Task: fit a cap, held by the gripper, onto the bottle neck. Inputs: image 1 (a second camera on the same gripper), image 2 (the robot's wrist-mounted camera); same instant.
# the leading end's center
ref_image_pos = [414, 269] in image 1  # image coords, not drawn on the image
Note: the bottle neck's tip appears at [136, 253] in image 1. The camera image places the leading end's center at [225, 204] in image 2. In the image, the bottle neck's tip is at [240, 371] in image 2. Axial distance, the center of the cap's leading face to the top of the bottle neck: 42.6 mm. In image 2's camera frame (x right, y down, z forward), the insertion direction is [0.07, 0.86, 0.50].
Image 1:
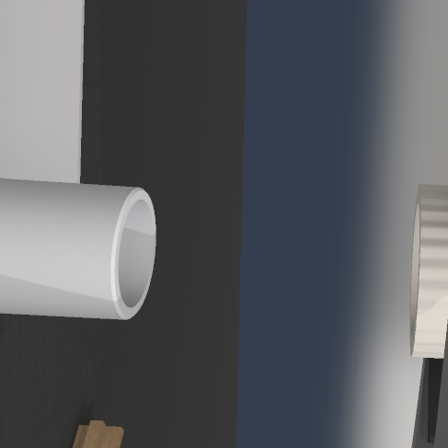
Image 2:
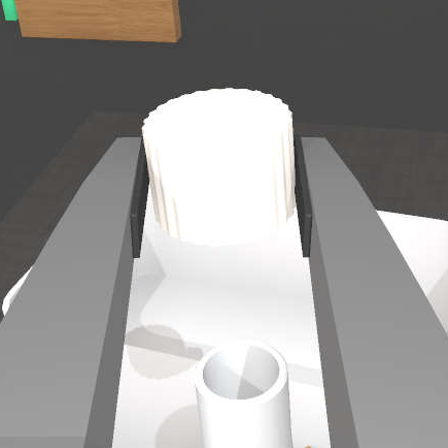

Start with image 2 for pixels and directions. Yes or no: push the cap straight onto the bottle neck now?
Yes. It's lined up and straight, so guide it straight on.
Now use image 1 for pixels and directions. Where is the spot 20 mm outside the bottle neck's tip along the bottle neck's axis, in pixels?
[269, 260]
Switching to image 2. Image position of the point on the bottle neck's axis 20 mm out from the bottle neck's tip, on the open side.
[234, 298]
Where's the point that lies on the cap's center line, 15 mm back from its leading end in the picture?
[218, 134]
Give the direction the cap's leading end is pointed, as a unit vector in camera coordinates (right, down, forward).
[0.08, 0.87, 0.49]
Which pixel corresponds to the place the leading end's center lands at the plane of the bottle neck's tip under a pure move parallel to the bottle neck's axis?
[240, 371]
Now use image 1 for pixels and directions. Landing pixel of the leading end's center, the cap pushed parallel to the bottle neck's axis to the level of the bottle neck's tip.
[136, 253]
